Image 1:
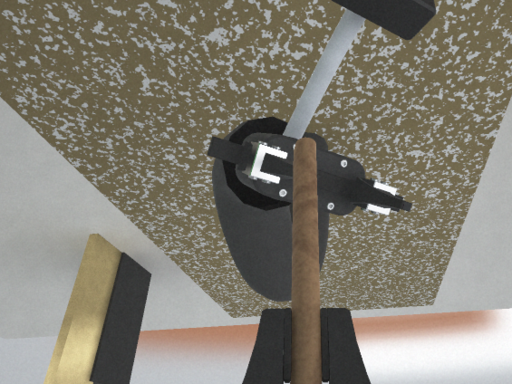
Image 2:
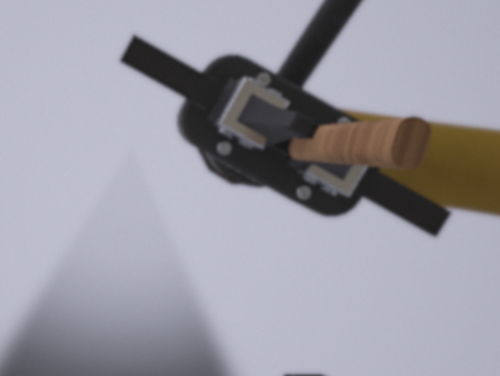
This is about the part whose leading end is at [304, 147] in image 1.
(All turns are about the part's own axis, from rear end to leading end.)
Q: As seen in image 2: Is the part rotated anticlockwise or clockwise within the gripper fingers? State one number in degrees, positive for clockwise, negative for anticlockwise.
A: -14.2

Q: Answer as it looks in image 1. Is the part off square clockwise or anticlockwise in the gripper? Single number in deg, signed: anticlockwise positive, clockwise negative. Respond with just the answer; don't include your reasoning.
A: -14.2

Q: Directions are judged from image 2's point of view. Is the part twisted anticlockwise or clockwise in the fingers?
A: anticlockwise
